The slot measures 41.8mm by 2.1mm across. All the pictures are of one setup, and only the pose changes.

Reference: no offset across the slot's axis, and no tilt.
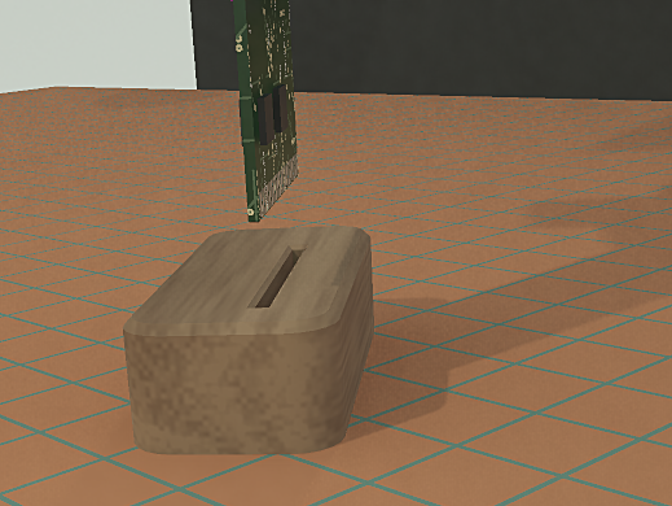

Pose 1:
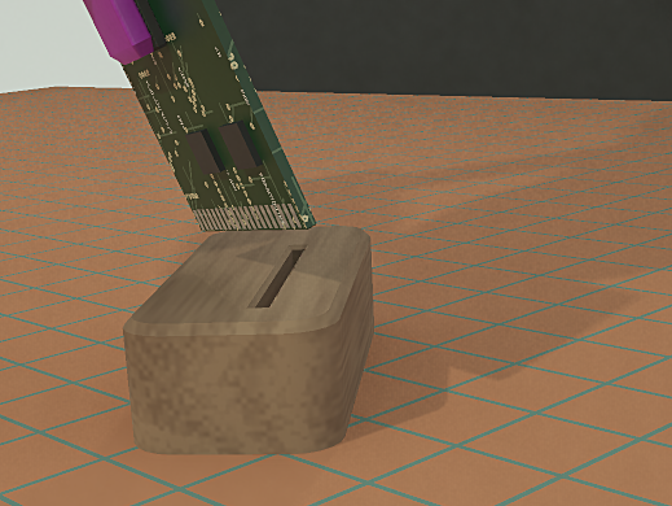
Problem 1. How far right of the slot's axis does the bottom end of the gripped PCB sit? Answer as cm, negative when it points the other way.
-0.36
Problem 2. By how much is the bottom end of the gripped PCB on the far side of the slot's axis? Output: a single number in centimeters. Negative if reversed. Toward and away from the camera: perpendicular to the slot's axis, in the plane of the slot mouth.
-0.78
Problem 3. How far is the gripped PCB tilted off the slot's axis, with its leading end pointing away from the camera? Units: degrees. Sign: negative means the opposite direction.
0
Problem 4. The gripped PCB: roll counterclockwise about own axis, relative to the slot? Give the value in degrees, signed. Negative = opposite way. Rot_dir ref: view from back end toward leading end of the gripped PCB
34
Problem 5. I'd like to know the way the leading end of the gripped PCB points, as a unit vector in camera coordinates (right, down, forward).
[0.43, 0.86, 0.27]

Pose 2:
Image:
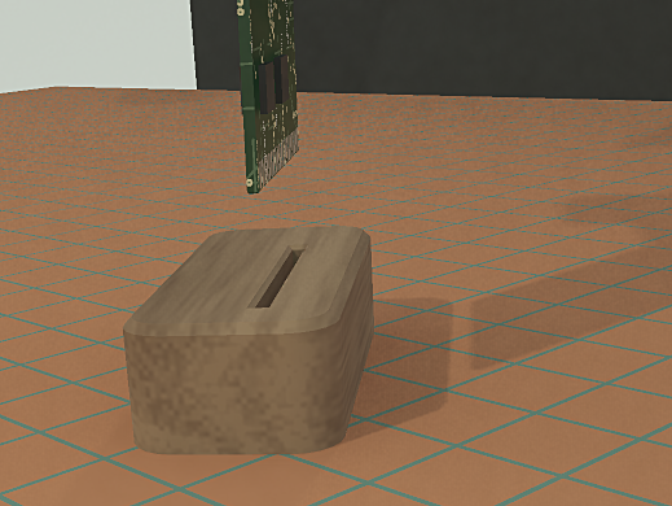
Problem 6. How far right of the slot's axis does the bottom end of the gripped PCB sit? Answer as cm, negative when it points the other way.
0.02
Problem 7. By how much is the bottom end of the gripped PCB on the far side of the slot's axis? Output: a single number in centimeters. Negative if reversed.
-0.42
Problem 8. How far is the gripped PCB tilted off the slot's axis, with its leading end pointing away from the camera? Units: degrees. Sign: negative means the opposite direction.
0
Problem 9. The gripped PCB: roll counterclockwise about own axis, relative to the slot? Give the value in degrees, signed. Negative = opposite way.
0
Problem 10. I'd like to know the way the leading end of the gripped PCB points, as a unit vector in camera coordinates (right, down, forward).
[0.05, 0.95, 0.31]

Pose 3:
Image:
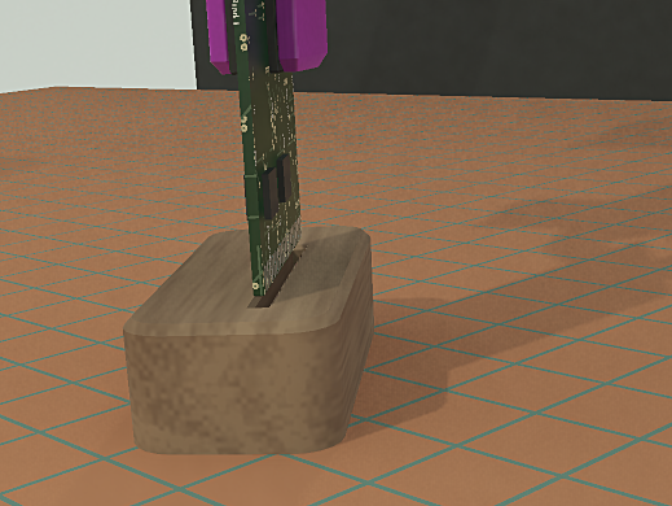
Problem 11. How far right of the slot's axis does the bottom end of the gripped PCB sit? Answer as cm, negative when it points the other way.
0.00
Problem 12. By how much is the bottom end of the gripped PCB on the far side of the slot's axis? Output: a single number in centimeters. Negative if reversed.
0.00
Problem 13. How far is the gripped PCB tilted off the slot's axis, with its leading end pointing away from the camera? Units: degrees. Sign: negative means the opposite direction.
0
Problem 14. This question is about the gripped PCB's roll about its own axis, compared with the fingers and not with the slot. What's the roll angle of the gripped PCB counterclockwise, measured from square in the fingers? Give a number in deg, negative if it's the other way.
17
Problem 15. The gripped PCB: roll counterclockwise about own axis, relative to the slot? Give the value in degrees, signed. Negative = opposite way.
0
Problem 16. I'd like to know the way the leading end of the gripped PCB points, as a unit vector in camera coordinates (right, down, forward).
[0.07, 0.95, 0.30]

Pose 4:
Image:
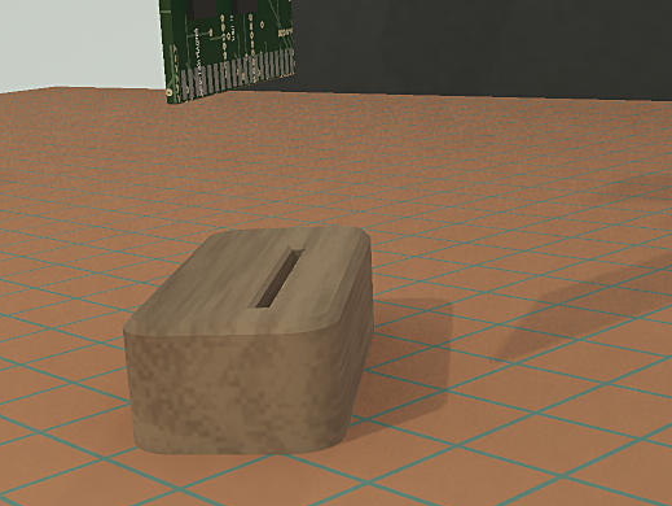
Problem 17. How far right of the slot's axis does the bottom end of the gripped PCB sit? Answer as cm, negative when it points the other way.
-0.46
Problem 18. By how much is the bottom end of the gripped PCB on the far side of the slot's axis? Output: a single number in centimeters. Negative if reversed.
-1.26
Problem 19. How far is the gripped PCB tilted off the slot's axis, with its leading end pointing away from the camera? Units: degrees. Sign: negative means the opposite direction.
0
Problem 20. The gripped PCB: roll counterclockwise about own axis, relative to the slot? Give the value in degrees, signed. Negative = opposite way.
-13
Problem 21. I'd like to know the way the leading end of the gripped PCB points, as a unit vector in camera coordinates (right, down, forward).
[0.07, 0.95, 0.30]

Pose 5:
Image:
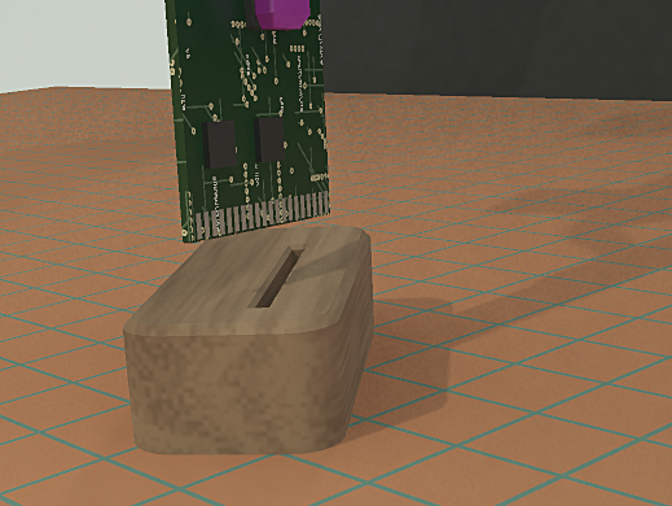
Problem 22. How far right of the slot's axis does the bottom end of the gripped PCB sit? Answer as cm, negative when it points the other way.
-0.23
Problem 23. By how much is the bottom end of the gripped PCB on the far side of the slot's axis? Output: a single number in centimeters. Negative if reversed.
-0.15
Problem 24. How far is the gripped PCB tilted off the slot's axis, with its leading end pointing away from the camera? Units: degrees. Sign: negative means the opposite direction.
-6
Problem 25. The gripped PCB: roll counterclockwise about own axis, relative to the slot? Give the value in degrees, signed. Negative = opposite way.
-22
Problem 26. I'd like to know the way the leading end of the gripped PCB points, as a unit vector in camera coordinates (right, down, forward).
[0.07, 0.98, 0.21]

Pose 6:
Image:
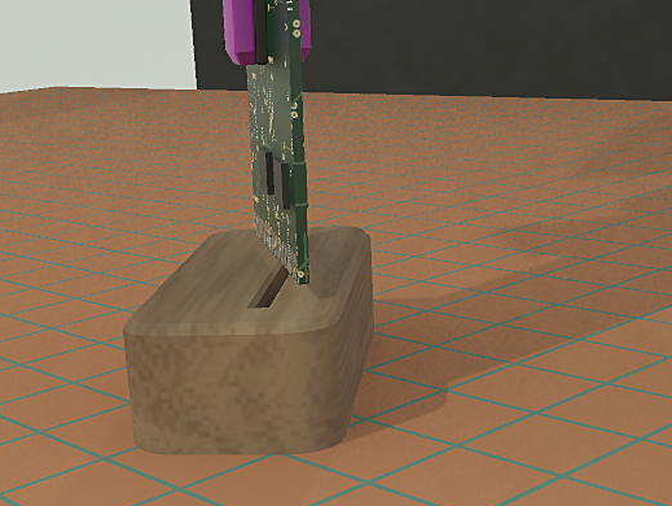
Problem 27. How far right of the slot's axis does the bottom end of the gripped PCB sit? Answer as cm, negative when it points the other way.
0.00
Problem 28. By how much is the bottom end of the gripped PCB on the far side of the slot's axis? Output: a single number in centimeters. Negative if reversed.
0.00
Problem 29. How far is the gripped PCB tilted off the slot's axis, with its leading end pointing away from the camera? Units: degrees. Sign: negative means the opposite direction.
0
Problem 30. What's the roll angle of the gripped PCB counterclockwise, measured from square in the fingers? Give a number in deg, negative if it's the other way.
0
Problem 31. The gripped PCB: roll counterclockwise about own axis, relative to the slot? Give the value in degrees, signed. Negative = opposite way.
18
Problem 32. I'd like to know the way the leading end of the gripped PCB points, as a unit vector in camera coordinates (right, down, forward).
[0.05, 0.95, 0.30]

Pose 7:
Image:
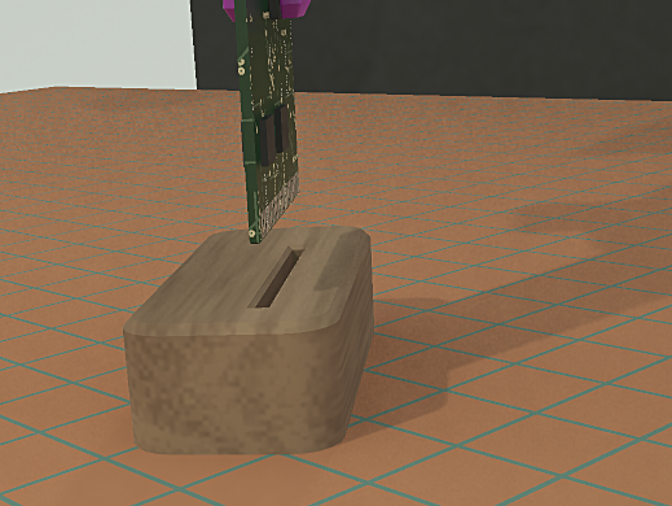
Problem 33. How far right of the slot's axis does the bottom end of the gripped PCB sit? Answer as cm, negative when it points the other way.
0.00
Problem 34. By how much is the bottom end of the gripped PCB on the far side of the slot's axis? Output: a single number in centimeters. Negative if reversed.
0.00
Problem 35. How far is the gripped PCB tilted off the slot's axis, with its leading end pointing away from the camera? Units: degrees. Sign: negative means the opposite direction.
0
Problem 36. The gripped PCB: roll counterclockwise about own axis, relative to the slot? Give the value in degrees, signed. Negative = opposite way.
0
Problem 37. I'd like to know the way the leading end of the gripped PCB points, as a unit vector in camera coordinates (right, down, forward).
[0.07, 0.95, 0.30]
